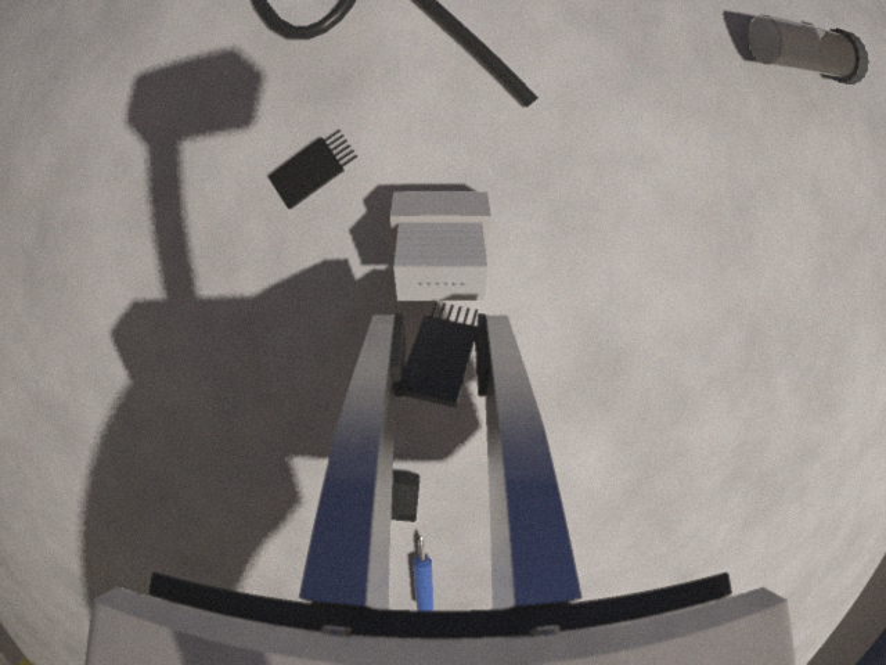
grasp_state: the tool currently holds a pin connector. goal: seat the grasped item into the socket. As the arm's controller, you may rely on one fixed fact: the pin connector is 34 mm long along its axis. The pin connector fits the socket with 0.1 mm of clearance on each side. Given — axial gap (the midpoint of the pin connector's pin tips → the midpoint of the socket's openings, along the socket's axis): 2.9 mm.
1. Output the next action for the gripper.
Tilt the pin connector's tail end 15° right, pivoting on its tip. Shift the pin connector 5 mm left and 7 mm to the near side. Then guide it straight in.
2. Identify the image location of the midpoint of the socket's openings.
(440, 284)
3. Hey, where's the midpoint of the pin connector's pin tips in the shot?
(456, 306)
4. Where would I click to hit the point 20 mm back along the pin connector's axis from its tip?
(440, 357)
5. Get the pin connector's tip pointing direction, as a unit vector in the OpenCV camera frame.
[0.25, -0.76, 0.60]
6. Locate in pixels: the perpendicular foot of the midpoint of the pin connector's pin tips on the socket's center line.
(440, 291)
